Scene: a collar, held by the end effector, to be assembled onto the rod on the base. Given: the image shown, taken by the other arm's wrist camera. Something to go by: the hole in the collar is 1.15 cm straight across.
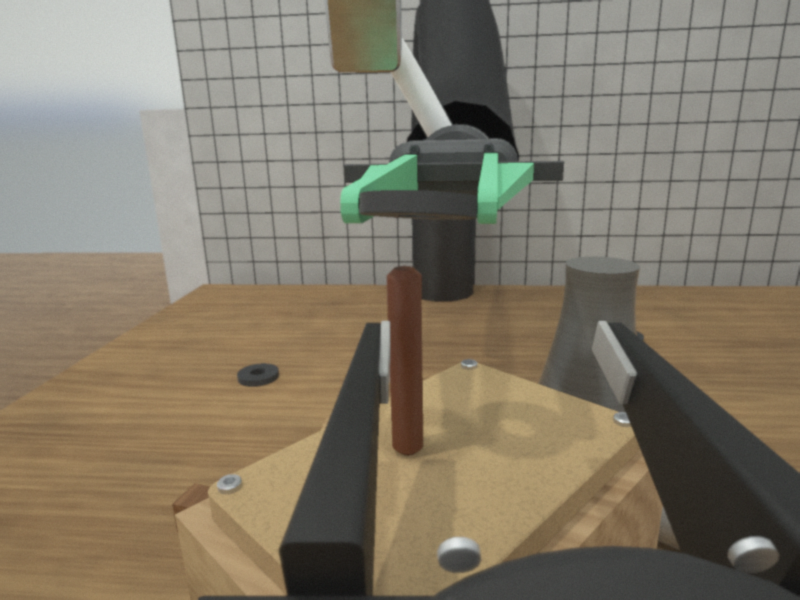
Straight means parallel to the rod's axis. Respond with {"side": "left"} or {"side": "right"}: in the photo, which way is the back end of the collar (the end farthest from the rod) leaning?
{"side": "right"}
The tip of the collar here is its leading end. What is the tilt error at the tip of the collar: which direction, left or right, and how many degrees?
Left, 3°
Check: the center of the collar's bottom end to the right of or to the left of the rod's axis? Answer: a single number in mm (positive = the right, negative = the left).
4
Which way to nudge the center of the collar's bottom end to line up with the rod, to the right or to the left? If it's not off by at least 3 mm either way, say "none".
left
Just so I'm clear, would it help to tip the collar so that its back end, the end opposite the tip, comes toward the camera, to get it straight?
Yes
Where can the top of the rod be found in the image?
(403, 268)
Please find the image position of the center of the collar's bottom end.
(418, 216)
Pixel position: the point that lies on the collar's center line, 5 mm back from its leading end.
(419, 196)
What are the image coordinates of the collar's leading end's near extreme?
(420, 213)
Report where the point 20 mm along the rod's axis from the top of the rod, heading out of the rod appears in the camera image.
(401, 192)
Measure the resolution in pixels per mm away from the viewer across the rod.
0.9
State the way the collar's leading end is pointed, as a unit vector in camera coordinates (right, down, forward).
[-0.04, 0.99, 0.11]
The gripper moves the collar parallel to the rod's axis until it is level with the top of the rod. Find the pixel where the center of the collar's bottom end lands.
(419, 268)
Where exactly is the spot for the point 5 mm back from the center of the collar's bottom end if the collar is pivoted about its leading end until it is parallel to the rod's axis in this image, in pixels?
(418, 197)
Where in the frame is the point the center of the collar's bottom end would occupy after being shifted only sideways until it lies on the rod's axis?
(402, 216)
